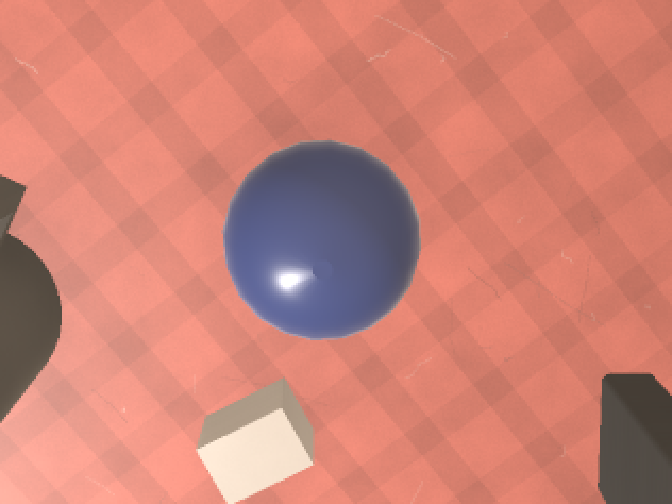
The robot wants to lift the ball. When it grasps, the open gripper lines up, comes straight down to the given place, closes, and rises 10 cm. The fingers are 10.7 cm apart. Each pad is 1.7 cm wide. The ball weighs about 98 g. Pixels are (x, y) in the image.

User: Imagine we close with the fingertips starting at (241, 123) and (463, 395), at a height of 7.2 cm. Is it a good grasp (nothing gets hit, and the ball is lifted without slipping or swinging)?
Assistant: No.
